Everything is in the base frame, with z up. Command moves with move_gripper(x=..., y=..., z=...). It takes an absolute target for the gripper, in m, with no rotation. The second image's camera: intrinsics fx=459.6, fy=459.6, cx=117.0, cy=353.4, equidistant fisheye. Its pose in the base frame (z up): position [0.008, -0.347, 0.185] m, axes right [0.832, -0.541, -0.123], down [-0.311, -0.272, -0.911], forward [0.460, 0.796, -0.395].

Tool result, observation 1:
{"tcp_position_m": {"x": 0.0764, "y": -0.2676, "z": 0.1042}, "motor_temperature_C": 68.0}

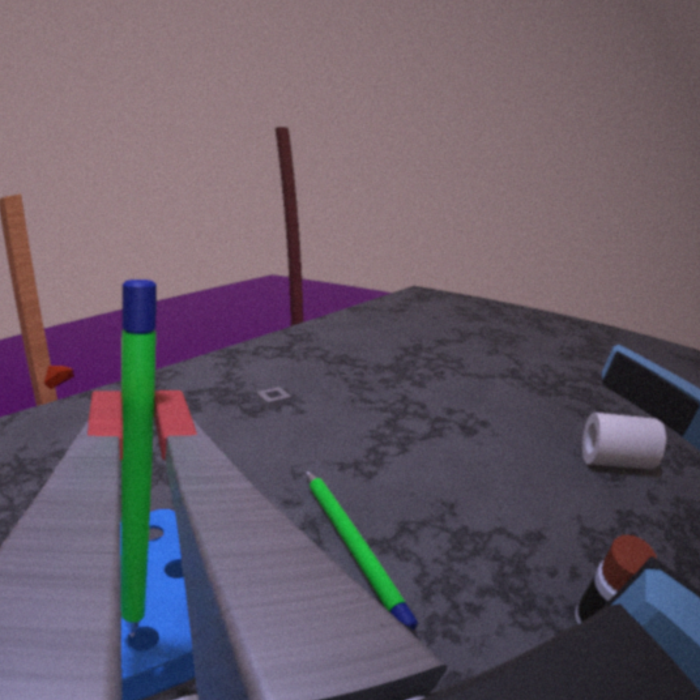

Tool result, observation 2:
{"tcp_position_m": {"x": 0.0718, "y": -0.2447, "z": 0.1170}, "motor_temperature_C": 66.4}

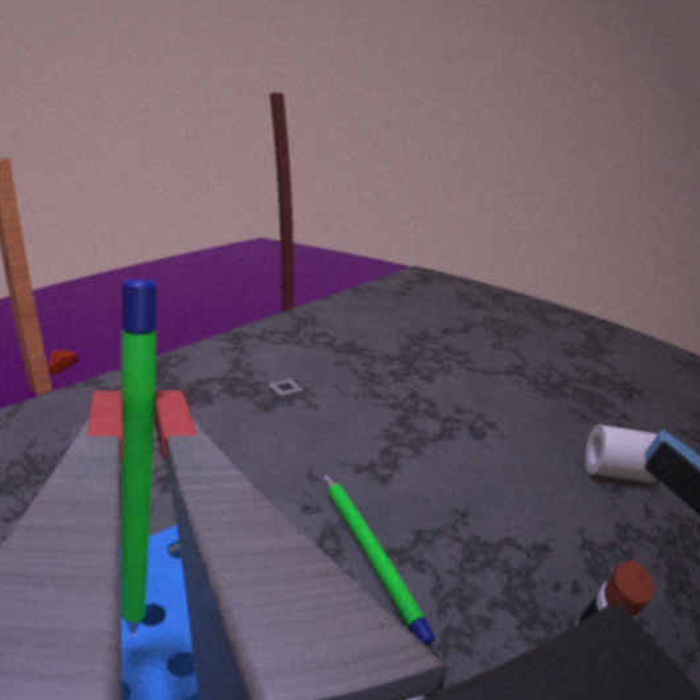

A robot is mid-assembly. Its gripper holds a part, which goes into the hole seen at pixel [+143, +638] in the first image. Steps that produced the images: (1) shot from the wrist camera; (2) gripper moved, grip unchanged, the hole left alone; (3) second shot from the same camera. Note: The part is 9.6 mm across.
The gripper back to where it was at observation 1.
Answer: move_gripper(x=0.0764, y=-0.2676, z=0.1042)
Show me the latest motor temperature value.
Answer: 66.4 C
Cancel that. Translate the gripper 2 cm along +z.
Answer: move_gripper(x=0.0718, y=-0.2447, z=0.1370)
